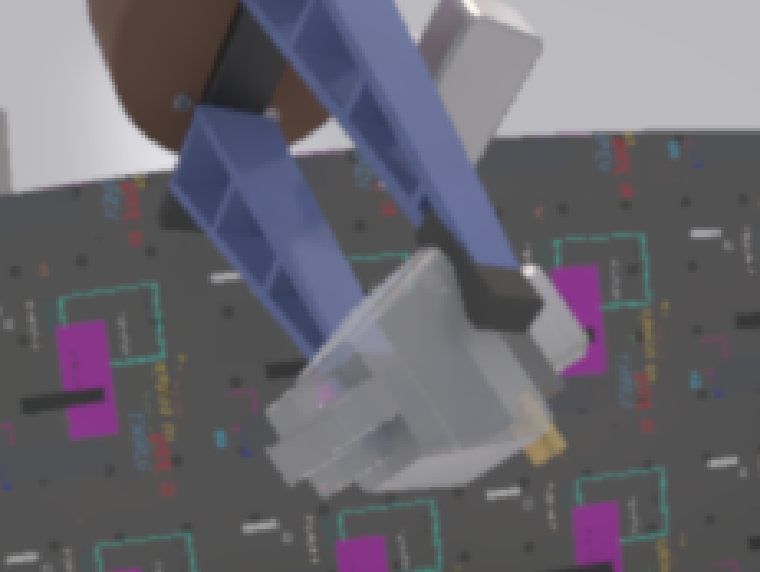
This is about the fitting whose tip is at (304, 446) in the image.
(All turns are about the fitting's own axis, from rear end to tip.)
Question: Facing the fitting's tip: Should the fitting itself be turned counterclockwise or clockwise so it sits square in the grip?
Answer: counterclockwise
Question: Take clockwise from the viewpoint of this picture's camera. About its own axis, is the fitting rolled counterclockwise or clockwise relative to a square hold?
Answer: clockwise
